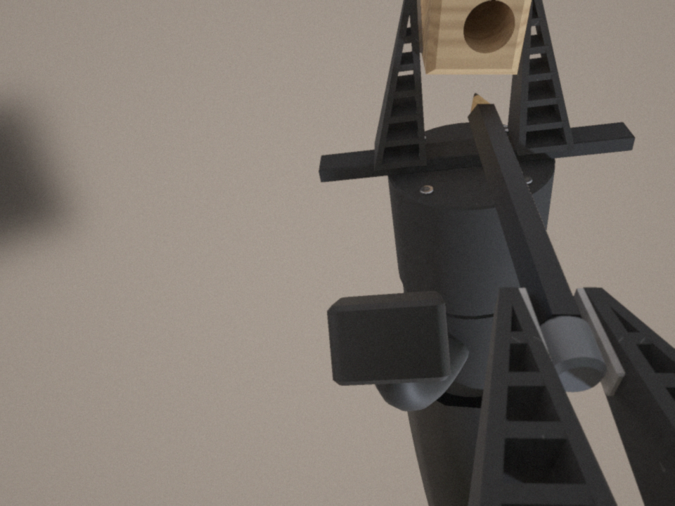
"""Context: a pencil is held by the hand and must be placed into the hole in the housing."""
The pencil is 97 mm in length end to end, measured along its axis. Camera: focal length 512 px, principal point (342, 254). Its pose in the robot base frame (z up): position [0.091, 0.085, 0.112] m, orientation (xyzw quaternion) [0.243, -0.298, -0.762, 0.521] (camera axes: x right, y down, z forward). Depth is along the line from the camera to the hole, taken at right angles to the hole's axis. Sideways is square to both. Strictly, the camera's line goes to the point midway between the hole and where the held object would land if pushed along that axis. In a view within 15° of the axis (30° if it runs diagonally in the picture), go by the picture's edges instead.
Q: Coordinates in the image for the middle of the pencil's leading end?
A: (475, 94)
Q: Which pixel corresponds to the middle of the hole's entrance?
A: (489, 27)
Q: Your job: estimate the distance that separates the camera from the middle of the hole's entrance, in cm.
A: 16.5 cm
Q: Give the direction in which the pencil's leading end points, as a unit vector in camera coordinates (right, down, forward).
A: [0.03, -0.67, 0.74]
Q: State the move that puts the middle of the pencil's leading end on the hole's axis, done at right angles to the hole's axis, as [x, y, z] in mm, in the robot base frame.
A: [-2.0, -1.3, -15.7]
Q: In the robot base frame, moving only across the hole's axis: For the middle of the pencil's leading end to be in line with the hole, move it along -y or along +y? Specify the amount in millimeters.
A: -y, 1.3 mm
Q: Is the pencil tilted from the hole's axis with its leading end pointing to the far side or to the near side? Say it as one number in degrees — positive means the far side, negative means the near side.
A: -3
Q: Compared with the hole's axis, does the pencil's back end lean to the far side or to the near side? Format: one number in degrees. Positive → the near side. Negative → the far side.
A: -3
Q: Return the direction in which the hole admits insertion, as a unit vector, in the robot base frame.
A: [-0.95, 0.28, 0.10]
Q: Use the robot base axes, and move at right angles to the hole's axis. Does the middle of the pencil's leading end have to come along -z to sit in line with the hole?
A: yes
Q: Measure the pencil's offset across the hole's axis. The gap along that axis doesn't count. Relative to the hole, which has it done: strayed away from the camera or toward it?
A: away
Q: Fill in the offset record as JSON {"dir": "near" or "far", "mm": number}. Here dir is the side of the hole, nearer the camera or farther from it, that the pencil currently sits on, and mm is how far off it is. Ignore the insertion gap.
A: {"dir": "far", "mm": 11.5}
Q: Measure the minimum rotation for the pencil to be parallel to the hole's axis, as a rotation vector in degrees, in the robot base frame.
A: [1, 3, 1]
